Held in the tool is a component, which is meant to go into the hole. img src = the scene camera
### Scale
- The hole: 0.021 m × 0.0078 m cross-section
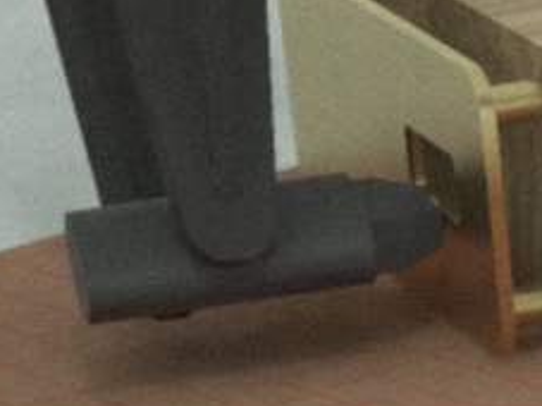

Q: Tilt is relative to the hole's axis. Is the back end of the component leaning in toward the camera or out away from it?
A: away
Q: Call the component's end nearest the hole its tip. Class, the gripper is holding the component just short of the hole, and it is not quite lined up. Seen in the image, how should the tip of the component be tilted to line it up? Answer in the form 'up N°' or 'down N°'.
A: up 2.2°
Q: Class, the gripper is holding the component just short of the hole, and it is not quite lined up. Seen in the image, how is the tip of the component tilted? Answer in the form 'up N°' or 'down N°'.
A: down 2.2°
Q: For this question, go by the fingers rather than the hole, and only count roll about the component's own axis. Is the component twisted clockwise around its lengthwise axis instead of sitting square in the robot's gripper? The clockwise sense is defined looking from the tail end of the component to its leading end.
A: yes
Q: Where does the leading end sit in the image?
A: (432, 216)
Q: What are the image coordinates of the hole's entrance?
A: (431, 173)
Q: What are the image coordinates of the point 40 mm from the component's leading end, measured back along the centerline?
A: (124, 261)
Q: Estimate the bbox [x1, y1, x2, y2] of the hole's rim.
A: [405, 128, 458, 221]
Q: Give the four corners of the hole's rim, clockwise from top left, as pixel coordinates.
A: (405, 128), (451, 160), (458, 221), (411, 186)
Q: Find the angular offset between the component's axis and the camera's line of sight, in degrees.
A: 81.5°
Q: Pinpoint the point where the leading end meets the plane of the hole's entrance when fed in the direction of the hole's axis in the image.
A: (441, 214)
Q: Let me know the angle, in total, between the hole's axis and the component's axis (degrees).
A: 6.4°
